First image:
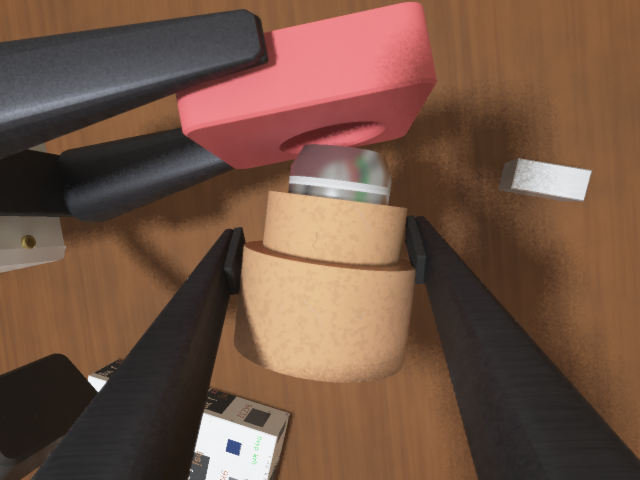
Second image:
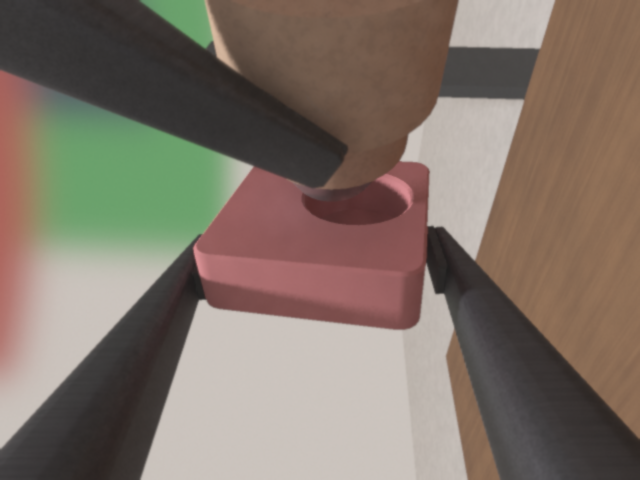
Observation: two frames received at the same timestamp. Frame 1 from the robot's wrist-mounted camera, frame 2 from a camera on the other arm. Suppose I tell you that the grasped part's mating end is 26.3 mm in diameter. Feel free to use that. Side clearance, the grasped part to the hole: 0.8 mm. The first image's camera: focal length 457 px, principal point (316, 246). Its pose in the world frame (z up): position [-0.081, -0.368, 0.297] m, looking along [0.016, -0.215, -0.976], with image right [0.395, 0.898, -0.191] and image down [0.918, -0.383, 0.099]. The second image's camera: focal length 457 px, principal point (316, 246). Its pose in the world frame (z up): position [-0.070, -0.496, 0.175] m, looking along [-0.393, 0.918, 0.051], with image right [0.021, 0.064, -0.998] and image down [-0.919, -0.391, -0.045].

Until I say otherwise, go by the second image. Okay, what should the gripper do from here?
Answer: Tilt the grasped part's rear end 19° away from the viewer, pivoting on its leading end. Move the grasped part 6.4 mm to the right and 3.5 mm toward the viewer. Then guide it straight in.
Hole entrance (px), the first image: (332, 138)
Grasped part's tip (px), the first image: (344, 151)
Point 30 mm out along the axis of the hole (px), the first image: (352, 246)
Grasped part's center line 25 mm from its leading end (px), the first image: (331, 246)
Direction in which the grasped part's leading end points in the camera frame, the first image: [0.12, -0.99, -0.11]
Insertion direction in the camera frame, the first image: [-0.18, -0.98, 0.00]
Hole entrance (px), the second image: (357, 195)
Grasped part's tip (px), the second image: (332, 171)
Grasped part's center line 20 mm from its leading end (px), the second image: (331, 108)
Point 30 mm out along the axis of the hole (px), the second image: (356, 77)
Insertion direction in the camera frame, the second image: [0.05, 0.82, 0.57]
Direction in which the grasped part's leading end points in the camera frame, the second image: [0.03, 0.59, 0.81]
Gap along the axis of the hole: 5.2 mm
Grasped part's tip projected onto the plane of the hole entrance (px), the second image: (332, 189)
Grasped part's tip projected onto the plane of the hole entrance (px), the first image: (340, 131)
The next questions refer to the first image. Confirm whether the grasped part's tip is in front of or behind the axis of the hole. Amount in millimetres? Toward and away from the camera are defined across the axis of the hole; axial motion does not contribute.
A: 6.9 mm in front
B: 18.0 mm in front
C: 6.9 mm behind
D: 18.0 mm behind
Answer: A
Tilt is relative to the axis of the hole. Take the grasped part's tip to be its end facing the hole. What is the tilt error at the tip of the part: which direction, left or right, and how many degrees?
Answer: Right, 18°
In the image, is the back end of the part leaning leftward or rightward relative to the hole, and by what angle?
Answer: Leftward, 18°
